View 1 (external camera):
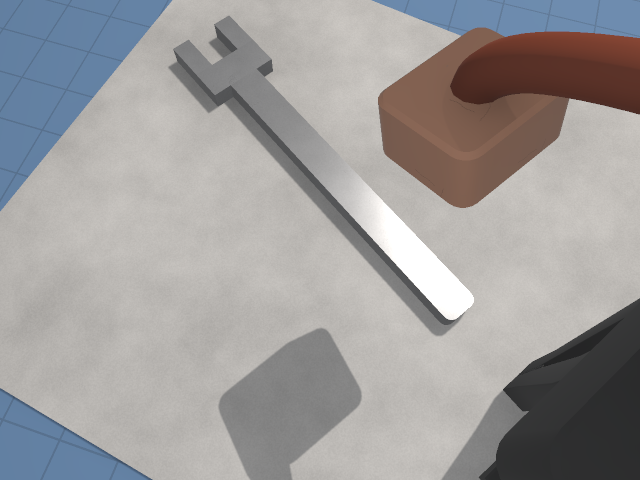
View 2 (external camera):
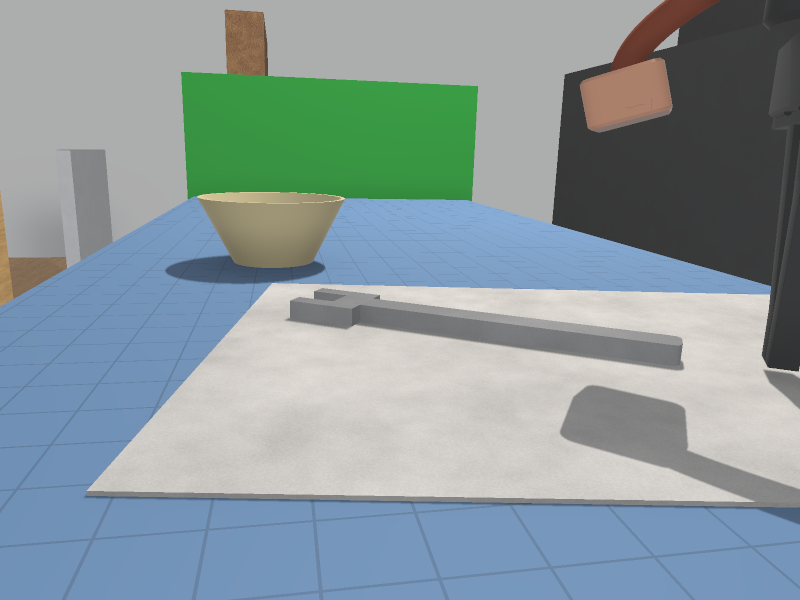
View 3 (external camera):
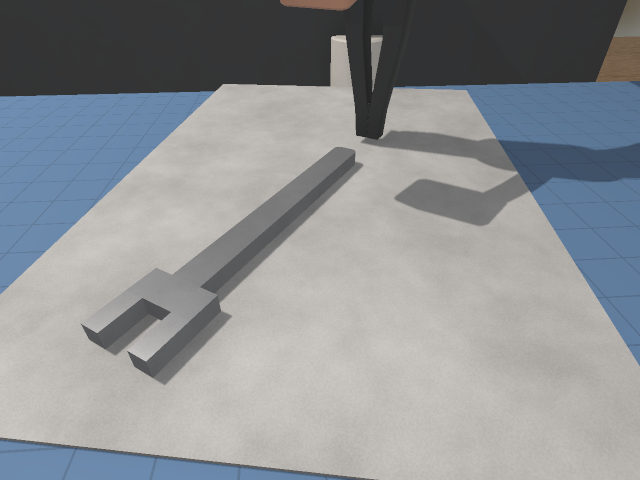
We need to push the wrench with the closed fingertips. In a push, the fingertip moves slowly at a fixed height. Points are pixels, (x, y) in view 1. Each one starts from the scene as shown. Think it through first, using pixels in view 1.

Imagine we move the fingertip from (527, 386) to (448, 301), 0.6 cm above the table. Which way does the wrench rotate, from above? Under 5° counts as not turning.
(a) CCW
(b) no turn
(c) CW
Center of mass: (307, 149)
Looking along the push, its line passes 0.1 cm left of the center of mass.
That leaves almost no lever to turn it.
Answer: b

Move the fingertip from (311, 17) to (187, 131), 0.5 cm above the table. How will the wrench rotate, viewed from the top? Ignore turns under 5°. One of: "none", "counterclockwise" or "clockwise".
Center of mass: (307, 149)
Looking along the push, its line passes 5.9 cm right of the center of mass.
Pushing on the right turns it counterclockwise.
Answer: counterclockwise

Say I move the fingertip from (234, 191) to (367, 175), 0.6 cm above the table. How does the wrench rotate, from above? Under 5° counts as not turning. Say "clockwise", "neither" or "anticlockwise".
Center of mass: (307, 149)
Looking along the push, its line passes 2.1 cm right of the center of mass.
Pushing on the right turns it counterclockwise.
Answer: anticlockwise

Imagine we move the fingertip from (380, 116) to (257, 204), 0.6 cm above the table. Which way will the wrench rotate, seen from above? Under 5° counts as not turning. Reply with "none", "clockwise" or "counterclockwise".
Center of mass: (307, 149)
Looking along the push, its line passes 1.0 cm left of the center of mass.
Pushing on the left turns it clockwise.
Answer: clockwise

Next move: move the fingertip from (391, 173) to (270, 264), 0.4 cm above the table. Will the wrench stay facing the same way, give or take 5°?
Center of mass: (307, 149)
Looking along the push, its line passes 4.0 cm left of the center of mass.
Pushing on the left turns it clockwise.
Answer: No.

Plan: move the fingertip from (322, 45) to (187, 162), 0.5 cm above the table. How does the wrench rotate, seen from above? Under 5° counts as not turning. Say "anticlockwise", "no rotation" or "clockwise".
Center of mass: (307, 149)
Looking along the push, its line passes 4.2 cm right of the center of mass.
Pushing on the right turns it counterclockwise.
Answer: anticlockwise

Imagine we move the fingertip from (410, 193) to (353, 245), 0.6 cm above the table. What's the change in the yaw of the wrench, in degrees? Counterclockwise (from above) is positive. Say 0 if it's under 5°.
Center of mass: (307, 149)
Looking along the push, its line passes 5.7 cm left of the center of mass.
Pushing on the left turns it clockwise.
Answer: -18

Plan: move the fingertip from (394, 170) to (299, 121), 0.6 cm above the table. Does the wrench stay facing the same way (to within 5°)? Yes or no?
Center of mass: (307, 149)
Looking along the push, its line passes 1.3 cm right of the center of mass.
The fingertip meets that side 70° from head-on, so it slides along it, and the force ends up near the center of mass.
Answer: Yes
